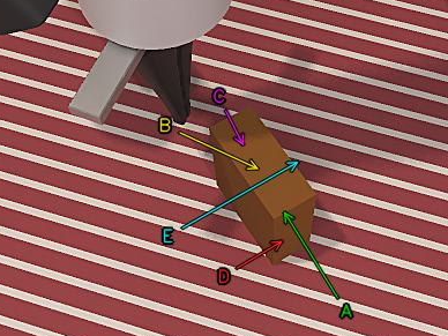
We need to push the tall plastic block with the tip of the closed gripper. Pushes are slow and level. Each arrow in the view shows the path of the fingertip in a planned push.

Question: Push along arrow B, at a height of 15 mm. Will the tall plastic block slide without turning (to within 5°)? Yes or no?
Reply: No

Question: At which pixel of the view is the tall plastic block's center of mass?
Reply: (261, 189)

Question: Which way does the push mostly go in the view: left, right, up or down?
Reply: right

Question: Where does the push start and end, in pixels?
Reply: From (179, 132) to (257, 168)
